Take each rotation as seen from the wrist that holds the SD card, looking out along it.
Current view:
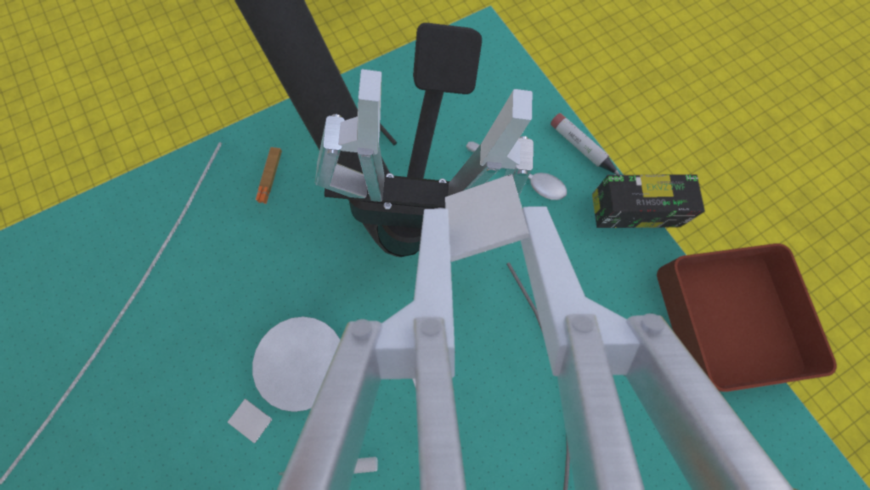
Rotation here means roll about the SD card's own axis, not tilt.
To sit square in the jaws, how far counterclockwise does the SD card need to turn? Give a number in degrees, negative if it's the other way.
-20.9
